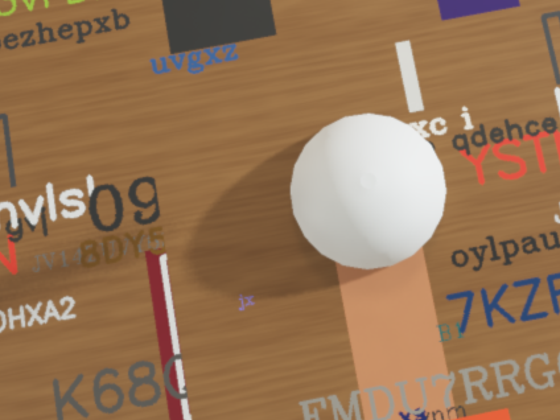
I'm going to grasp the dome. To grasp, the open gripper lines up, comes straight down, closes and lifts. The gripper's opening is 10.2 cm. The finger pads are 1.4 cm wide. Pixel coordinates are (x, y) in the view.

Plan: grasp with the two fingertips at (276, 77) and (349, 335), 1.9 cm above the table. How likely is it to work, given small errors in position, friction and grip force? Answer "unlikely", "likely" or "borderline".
unlikely
